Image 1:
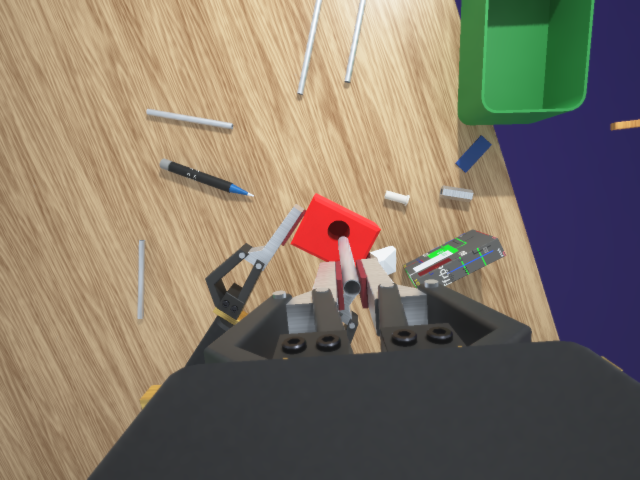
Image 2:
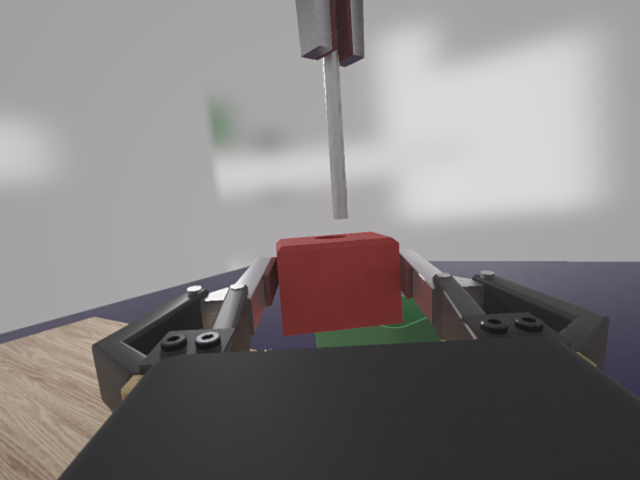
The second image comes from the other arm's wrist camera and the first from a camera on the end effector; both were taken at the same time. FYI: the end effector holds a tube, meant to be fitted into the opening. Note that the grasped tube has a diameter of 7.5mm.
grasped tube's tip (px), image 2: (340, 218)

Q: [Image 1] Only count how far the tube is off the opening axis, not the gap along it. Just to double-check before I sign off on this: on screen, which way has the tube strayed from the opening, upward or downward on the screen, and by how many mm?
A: Downward, 5.7 mm

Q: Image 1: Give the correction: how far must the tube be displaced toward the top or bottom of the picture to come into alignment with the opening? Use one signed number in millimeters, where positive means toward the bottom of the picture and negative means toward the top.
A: -5.7 mm
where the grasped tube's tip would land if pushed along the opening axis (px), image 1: (342, 239)

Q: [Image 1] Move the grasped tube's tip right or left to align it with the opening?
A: left

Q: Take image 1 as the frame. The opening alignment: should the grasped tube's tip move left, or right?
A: left
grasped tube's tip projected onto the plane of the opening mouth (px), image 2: (342, 237)
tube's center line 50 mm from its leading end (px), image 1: (346, 258)
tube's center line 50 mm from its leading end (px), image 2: (334, 113)
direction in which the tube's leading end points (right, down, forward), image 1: [0.03, -0.18, 0.98]
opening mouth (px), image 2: (330, 237)
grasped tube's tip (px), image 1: (343, 241)
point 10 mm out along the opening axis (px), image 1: (339, 233)
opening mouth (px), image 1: (338, 231)

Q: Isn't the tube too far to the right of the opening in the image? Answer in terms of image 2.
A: Yes

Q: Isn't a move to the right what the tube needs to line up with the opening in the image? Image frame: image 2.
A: No
